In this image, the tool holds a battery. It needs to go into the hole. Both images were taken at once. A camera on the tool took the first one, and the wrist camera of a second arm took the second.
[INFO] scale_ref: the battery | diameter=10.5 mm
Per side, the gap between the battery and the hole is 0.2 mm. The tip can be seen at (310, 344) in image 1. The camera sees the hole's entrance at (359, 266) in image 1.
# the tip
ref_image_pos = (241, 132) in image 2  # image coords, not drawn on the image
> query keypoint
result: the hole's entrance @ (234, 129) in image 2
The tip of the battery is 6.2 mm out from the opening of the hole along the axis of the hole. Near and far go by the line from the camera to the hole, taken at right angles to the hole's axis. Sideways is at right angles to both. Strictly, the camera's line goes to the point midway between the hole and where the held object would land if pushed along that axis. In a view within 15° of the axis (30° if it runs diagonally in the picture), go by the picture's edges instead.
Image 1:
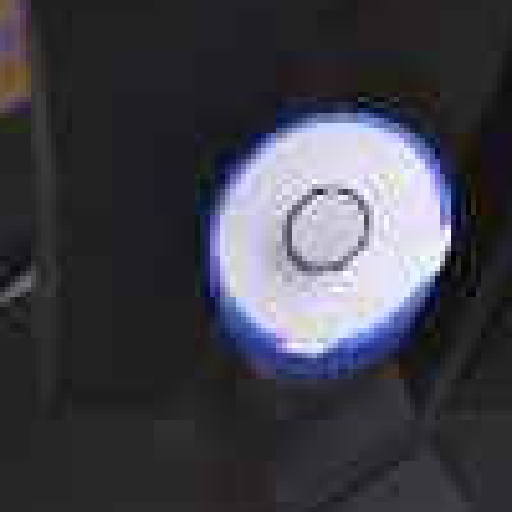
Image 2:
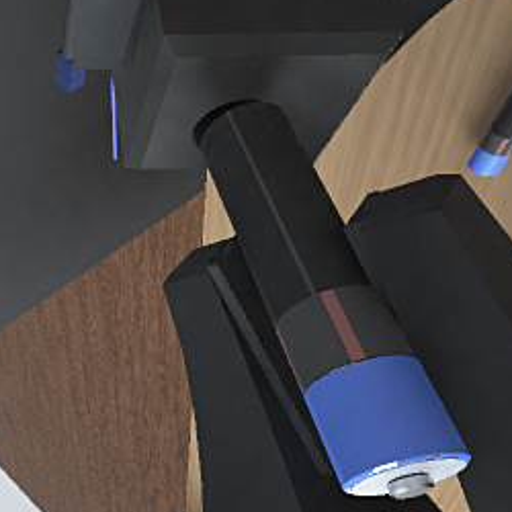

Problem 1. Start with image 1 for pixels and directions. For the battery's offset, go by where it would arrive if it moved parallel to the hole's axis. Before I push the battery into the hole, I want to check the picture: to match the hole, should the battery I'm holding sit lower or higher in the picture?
higher
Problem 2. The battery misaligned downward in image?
Yes
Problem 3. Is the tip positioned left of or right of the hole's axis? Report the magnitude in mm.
left, 3.9 mm
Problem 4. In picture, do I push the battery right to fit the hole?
Yes
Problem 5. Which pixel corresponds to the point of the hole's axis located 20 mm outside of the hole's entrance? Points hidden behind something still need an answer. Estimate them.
(425, 220)
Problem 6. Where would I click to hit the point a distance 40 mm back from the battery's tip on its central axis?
(324, 248)
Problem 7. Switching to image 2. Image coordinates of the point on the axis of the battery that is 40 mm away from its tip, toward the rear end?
(386, 435)
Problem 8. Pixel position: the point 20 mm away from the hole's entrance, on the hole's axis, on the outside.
(265, 254)
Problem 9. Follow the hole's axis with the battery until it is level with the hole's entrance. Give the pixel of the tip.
(232, 95)
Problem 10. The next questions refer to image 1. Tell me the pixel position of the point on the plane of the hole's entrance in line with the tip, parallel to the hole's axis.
(295, 352)
